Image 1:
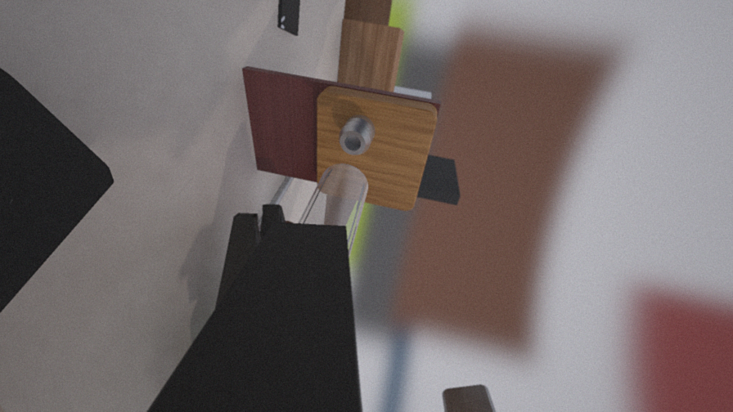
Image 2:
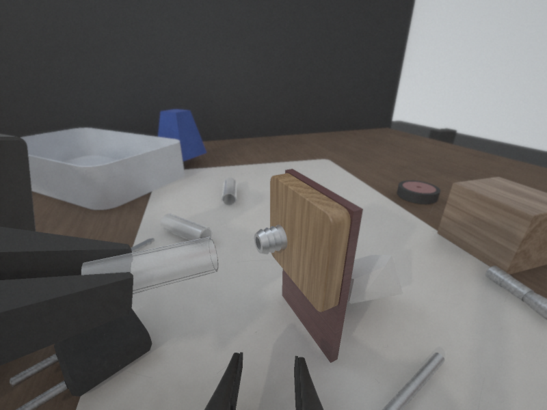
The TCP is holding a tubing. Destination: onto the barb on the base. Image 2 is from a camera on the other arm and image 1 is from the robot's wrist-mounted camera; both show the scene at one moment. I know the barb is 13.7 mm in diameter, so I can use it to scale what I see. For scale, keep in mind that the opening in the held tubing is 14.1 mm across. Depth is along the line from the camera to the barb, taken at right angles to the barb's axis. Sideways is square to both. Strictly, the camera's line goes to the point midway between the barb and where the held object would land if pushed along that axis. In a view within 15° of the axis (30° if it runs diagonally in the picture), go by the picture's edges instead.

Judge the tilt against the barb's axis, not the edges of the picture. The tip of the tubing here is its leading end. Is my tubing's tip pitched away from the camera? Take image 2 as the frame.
Yes.
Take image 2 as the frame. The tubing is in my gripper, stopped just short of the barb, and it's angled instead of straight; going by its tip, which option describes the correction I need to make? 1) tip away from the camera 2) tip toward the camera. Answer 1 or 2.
2
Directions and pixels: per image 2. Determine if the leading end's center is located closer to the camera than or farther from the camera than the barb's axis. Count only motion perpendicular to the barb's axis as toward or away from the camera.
closer
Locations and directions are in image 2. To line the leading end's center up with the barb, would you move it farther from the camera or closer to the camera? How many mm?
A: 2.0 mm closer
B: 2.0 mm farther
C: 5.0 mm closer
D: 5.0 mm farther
D
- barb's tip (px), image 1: [352, 143]
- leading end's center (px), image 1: [344, 184]
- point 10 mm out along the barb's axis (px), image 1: [346, 154]
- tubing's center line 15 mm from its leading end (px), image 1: [334, 210]
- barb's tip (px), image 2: [258, 243]
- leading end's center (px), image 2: [213, 254]
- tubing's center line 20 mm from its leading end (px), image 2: [168, 265]
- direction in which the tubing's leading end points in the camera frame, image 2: [0.89, -0.15, 0.43]
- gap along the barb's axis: 24.4 mm
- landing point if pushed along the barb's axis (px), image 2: [260, 241]
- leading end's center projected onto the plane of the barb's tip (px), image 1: [360, 152]
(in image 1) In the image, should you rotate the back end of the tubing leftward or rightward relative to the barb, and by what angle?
Leftward, 3°
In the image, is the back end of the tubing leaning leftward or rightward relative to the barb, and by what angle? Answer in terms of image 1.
Rightward, 3°
